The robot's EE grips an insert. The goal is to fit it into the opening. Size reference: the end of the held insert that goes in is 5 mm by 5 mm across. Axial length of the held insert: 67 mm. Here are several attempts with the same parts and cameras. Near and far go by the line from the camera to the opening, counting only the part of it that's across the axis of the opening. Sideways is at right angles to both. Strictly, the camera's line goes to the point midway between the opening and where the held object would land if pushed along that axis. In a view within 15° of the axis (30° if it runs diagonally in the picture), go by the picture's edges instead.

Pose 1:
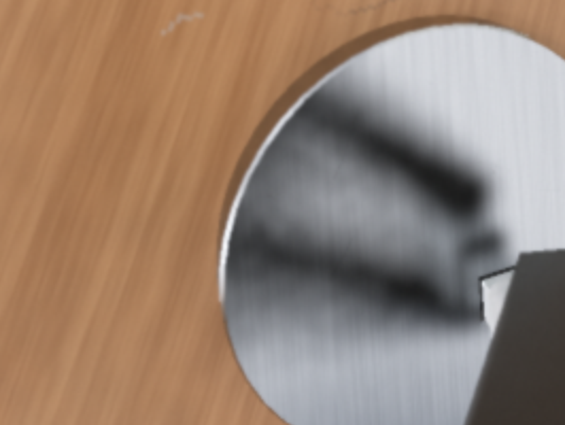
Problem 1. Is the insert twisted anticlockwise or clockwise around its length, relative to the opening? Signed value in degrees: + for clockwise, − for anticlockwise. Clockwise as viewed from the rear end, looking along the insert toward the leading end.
0.0
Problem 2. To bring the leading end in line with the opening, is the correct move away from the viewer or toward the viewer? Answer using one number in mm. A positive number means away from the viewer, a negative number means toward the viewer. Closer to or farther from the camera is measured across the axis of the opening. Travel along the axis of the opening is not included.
0.0
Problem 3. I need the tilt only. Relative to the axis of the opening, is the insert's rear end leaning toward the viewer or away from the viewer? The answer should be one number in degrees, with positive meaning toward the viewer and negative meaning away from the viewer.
0.0
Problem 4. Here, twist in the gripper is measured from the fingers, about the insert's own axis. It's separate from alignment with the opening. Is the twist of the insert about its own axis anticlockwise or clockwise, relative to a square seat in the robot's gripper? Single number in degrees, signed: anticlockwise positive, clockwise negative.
0.0
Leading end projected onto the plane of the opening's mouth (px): [500, 292]

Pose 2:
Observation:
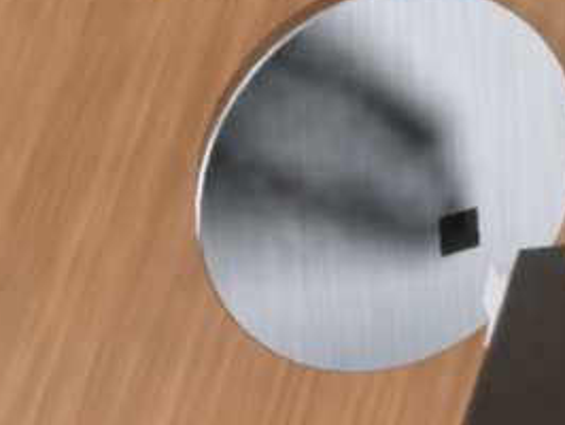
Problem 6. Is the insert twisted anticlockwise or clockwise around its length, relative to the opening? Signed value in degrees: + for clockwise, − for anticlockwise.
14.6
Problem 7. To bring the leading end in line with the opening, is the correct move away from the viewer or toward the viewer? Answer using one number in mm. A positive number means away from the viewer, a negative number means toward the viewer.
-3.1
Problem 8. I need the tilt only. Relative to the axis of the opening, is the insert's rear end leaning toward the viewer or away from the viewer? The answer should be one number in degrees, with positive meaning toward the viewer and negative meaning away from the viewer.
-2.8
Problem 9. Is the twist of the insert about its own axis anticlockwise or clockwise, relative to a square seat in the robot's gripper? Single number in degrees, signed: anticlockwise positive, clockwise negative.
-14.7
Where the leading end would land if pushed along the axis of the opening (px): [476, 243]

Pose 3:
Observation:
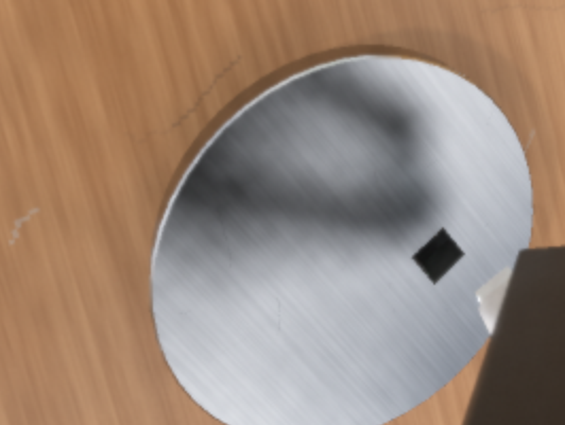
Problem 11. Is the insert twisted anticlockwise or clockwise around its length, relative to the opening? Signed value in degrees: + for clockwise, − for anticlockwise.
9.9
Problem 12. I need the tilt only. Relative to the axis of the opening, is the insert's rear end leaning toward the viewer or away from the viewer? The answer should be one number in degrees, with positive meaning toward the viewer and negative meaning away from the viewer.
-1.2
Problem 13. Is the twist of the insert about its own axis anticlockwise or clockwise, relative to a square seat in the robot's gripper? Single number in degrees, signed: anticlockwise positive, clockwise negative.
21.7
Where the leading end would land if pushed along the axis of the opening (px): [458, 241]

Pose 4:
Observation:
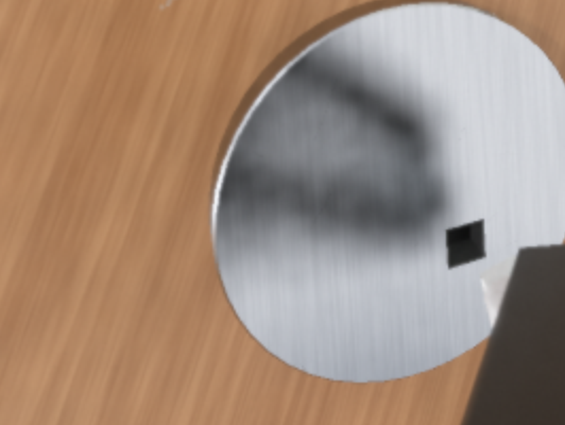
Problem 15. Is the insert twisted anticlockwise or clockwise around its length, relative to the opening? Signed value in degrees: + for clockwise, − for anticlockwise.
-12.4
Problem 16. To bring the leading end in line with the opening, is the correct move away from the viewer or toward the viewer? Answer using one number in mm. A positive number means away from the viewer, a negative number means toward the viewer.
0.9
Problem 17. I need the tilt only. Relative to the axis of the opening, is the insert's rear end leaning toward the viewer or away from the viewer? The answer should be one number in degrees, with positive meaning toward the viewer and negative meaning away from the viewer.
-4.8
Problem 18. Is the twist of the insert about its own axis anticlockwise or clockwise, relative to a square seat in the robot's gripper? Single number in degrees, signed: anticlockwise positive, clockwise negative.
12.4
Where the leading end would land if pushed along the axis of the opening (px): [466, 235]

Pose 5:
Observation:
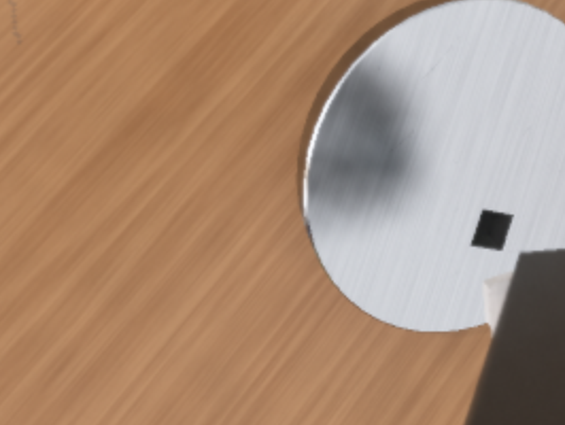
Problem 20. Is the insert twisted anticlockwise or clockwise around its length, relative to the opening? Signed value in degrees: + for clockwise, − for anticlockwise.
-24.7
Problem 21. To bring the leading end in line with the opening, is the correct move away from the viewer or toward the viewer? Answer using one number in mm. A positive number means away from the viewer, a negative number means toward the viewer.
7.1
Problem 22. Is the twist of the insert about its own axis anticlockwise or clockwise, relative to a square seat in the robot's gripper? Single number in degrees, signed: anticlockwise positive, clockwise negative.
0.0
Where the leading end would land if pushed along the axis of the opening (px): [445, 220]
